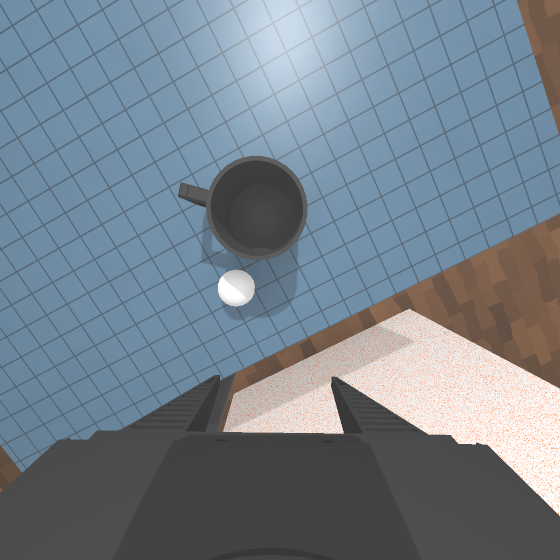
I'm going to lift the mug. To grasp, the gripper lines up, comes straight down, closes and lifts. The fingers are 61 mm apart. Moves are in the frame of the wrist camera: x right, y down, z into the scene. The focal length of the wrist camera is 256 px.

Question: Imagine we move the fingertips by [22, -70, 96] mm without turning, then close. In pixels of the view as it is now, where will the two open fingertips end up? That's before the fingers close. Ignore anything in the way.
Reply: [268, 263] and [334, 264]

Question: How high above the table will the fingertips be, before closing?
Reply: 58 mm

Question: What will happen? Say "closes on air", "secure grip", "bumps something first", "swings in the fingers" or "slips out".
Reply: bumps something first

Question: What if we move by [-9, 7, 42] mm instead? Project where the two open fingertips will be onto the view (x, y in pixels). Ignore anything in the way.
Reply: [221, 367] and [307, 368]

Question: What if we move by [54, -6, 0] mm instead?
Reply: [319, 369] and [430, 371]

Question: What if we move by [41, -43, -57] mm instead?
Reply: [306, 316] and [494, 319]

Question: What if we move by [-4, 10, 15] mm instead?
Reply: [218, 386] and [319, 388]

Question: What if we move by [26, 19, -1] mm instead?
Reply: [267, 416] and [379, 417]

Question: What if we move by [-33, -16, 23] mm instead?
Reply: [175, 340] and [271, 342]

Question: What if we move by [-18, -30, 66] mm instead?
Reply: [217, 310] and [292, 311]

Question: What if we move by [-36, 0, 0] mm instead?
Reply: [153, 380] and [265, 381]
